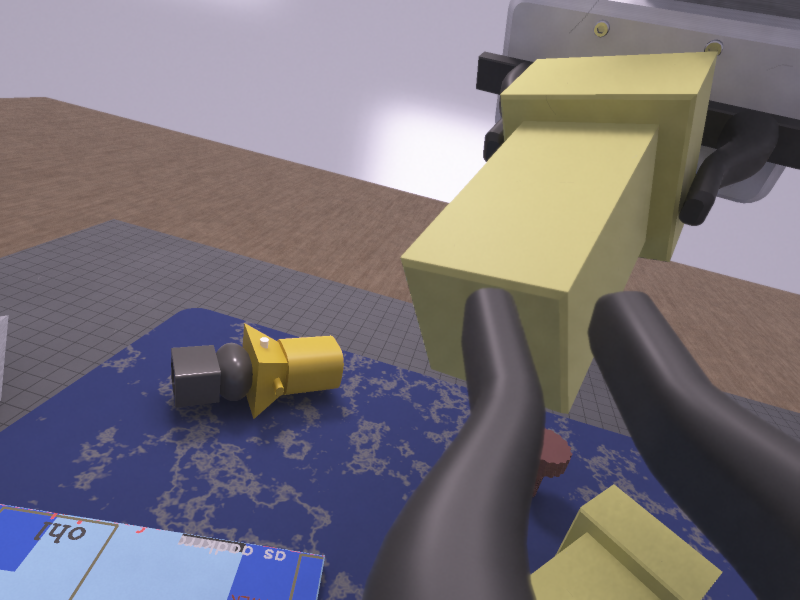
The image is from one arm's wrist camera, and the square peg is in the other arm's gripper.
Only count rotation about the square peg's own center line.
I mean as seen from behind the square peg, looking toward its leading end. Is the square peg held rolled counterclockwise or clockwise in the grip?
Clockwise
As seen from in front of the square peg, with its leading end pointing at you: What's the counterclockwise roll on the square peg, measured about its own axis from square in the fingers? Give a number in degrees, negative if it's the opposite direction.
13
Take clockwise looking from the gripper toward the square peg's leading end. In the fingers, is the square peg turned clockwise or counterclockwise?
Clockwise
